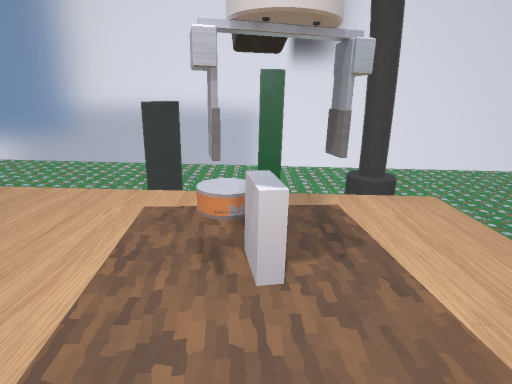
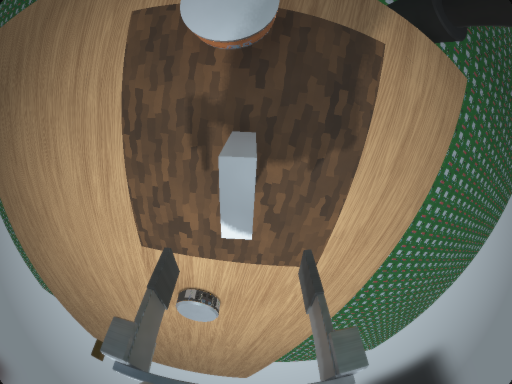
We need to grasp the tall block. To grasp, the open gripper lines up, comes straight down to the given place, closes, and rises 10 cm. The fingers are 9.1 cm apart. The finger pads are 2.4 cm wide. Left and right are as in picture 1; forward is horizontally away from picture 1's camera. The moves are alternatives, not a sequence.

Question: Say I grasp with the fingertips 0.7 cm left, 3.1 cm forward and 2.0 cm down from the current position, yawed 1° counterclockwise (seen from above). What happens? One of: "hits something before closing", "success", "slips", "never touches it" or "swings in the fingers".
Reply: never touches it

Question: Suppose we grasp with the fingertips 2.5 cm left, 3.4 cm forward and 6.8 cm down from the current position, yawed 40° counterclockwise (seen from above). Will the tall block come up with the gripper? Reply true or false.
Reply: true

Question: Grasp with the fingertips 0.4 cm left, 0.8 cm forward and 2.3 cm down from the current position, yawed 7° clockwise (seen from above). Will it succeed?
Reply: No.
